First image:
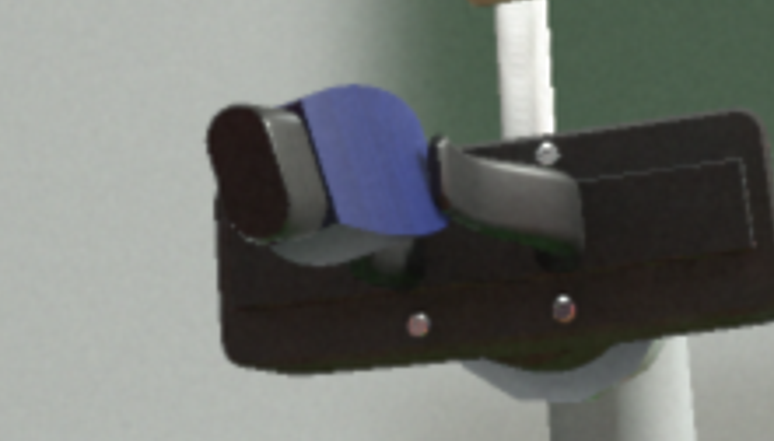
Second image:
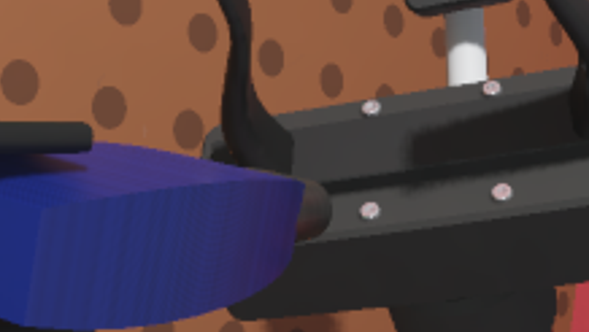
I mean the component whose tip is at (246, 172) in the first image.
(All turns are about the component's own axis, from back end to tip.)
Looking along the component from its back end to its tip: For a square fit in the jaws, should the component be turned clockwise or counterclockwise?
Counterclockwise
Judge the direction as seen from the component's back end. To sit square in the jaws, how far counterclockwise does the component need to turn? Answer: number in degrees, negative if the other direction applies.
12
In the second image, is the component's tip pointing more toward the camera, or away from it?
Away
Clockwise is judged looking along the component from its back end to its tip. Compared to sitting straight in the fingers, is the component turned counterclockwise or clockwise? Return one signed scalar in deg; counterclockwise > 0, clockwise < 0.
-12
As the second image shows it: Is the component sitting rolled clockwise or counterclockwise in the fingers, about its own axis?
Clockwise
